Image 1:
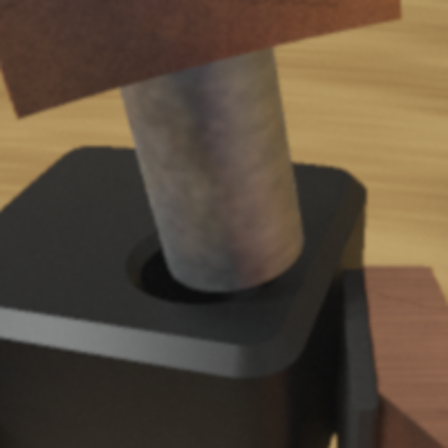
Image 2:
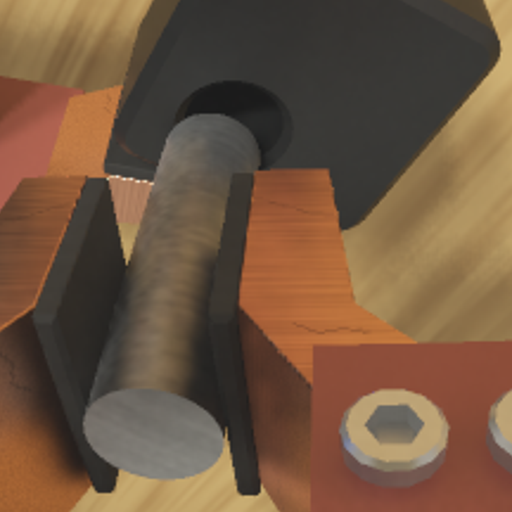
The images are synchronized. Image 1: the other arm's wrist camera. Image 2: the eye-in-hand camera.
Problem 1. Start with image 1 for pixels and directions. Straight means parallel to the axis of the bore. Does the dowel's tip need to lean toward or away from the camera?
It needs to lean toward the camera.

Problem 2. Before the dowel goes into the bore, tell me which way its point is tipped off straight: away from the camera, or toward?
Away

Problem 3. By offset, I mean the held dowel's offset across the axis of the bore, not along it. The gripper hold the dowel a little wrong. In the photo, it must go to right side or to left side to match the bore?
Left side

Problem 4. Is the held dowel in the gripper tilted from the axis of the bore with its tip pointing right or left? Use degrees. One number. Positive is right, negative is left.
7.9

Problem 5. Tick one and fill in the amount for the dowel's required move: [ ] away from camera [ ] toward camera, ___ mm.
Away from camera, 2.2 mm

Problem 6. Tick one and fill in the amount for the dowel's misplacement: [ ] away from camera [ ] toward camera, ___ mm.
Toward camera, 2.2 mm
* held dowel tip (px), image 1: (235, 247)
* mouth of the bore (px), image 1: (206, 257)
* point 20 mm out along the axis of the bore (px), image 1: (192, 31)
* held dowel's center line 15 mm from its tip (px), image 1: (199, 82)
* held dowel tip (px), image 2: (212, 155)
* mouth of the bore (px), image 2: (233, 129)
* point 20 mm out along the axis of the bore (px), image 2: (226, 252)
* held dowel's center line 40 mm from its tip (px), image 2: (157, 414)
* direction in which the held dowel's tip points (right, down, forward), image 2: [-0.02, -0.61, 0.79]
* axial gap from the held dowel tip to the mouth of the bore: 2.2 mm
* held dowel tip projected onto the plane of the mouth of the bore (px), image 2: (213, 144)
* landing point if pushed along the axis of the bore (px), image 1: (236, 269)

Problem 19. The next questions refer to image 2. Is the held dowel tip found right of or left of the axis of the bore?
left

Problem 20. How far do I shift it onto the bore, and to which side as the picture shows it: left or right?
2.3 mm to the right
